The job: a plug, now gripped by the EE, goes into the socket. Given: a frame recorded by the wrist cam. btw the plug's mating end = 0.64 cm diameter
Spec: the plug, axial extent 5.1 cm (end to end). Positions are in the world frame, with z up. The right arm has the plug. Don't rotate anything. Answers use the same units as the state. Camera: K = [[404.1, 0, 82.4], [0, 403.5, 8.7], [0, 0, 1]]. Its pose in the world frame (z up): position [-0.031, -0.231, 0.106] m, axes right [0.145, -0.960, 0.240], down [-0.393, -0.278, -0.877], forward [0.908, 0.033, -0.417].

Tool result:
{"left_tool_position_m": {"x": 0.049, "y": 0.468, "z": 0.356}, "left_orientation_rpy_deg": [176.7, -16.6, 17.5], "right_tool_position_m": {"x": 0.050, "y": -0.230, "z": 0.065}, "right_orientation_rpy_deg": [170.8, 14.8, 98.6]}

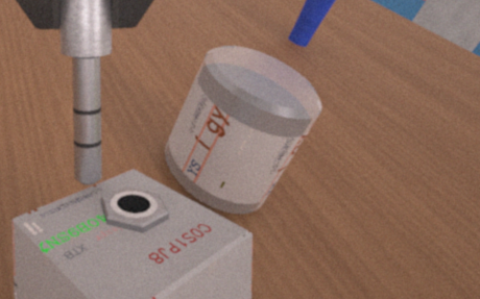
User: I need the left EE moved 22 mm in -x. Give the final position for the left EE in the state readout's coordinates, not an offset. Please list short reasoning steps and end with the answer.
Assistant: Now at {"x": 0.049, "y": 0.468, "z": 0.356}
Move by {"x": -0.022, "y": 0.000, "z": 0.000}
x: 0.049 - 0.022 = 0.027
y: 0.468 + 0.000 = 0.468
z: 0.356 + 0.000 = 0.356
=> {"x": 0.027, "y": 0.468, "z": 0.356}
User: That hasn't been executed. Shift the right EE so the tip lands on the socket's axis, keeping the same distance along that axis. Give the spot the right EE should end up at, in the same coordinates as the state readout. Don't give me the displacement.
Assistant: {"x": 0.042, "y": -0.239, "z": 0.071}
